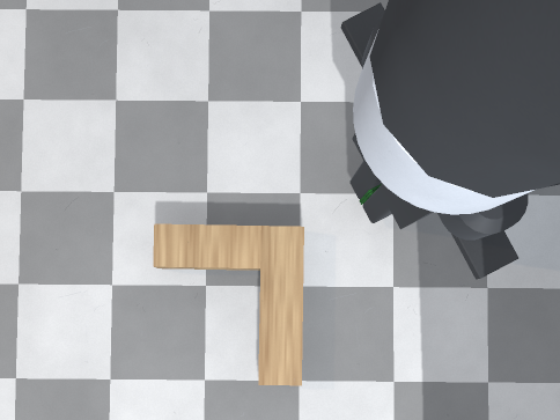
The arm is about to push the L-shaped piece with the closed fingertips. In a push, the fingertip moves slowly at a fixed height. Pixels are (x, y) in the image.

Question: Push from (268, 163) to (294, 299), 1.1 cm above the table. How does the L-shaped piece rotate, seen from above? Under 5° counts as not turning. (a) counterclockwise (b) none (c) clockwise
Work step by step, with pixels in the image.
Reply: In the image, it goes mostly down.
The center of mass is at (251, 281).
The push's line passes right of the center of mass.
Pushing down, right of the center of mass, turns it clockwise.
Answer: c
